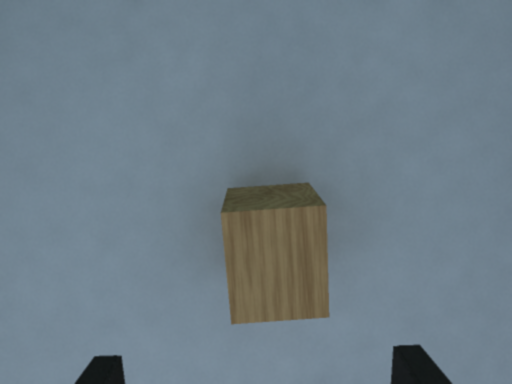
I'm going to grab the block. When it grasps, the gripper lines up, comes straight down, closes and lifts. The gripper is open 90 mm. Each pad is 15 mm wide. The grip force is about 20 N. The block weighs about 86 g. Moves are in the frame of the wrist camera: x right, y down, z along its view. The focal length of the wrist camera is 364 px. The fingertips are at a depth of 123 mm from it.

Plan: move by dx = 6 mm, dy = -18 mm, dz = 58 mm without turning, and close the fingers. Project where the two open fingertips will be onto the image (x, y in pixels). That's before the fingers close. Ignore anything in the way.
(178, 279) and (359, 273)

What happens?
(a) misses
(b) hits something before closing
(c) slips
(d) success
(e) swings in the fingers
d

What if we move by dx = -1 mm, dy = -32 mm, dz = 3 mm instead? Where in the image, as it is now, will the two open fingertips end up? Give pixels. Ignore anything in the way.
(125, 277) and (385, 268)

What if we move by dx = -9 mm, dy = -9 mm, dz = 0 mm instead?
(97, 349) and (364, 340)
